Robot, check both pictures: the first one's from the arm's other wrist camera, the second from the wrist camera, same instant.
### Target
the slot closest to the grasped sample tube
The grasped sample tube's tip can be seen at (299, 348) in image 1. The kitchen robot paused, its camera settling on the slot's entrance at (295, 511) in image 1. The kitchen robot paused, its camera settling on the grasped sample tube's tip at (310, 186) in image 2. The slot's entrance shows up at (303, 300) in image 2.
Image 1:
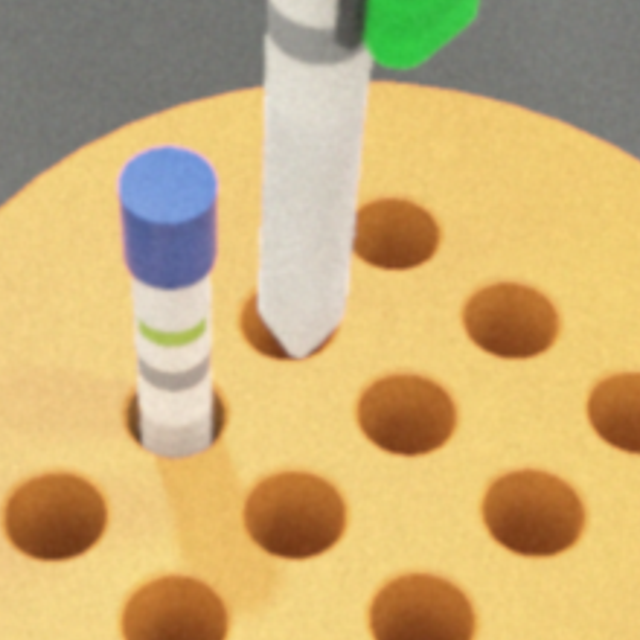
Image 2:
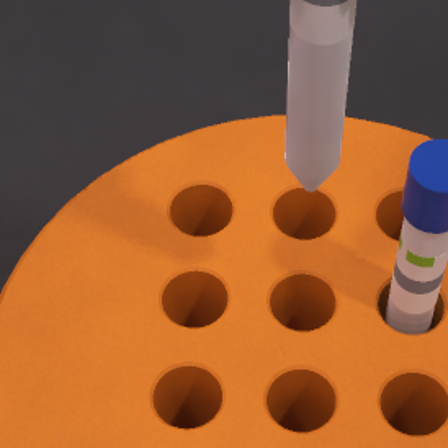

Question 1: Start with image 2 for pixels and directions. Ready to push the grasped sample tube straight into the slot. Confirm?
Yes. It's lined up and straight, so slide it straight in.
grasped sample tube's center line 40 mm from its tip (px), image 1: (316, 81)
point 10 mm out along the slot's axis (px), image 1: (298, 469)
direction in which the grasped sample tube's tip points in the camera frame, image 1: [-0.01, 0.53, 0.85]
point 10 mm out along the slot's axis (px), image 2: (304, 273)
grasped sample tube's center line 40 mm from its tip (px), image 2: (322, 16)
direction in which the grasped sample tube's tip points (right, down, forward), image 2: [-0.01, 0.52, 0.85]
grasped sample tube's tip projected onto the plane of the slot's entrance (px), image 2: (303, 295)
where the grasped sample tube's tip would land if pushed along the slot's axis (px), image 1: (288, 518)
